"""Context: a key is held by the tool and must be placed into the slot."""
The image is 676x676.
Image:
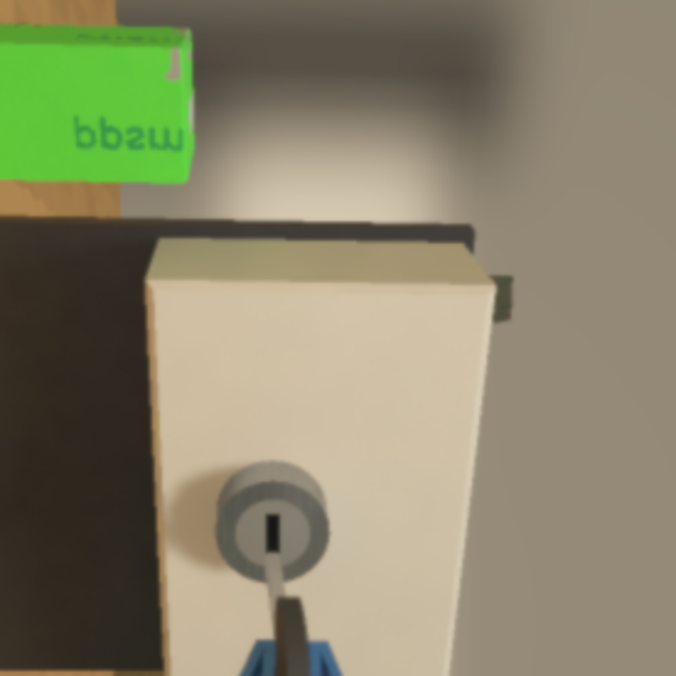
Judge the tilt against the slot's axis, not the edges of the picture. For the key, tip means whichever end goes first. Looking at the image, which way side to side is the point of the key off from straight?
Left
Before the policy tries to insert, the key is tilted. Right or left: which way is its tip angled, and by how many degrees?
Left, 3.1 degrees
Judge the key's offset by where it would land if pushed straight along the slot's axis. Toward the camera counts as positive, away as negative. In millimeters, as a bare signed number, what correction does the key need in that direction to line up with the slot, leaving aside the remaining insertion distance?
1
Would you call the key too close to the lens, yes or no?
No
